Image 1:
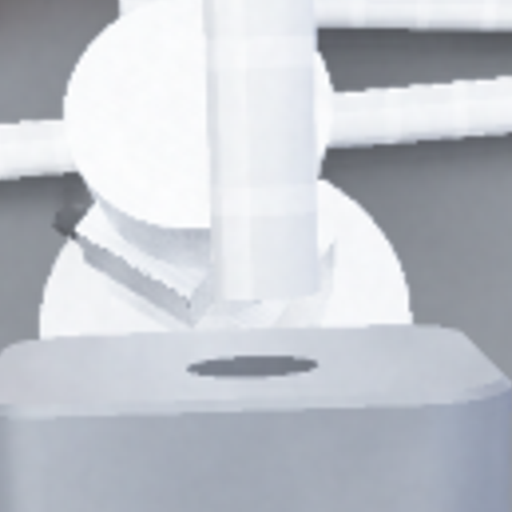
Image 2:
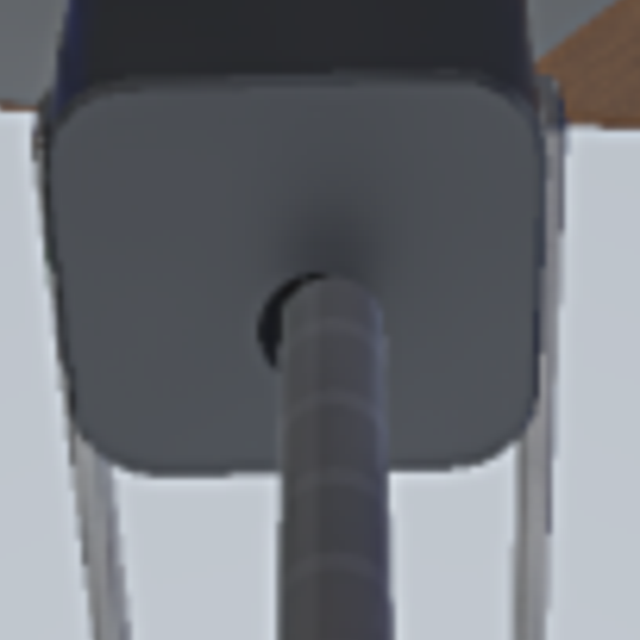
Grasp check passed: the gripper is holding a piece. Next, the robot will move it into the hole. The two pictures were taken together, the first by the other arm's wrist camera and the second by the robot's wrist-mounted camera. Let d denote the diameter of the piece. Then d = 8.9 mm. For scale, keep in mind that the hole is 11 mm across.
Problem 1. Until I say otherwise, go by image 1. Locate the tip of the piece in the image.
(265, 292)

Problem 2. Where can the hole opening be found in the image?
(252, 366)

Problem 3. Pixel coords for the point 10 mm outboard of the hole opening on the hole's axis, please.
(248, 242)

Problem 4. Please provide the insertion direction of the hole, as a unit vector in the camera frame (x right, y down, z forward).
[0.04, 0.96, 0.26]

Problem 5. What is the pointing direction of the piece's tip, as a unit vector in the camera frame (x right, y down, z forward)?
[0.03, 0.96, 0.28]

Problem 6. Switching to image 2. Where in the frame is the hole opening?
(318, 331)

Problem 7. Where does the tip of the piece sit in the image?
(332, 324)

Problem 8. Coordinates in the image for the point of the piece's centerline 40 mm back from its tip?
(334, 597)

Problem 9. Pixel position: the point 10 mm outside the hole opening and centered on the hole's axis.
(318, 389)

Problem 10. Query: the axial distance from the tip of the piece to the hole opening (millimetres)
5.5 mm

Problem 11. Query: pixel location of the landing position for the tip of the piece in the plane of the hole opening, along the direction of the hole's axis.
(332, 293)

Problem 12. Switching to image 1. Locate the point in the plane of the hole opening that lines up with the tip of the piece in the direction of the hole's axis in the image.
(267, 358)

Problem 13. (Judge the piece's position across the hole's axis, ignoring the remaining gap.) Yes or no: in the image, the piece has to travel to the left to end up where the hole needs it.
Yes

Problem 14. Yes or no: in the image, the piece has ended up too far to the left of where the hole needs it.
No

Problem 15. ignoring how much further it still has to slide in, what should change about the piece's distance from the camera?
make it closer

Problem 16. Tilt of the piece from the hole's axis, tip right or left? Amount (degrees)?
left, 0.1°
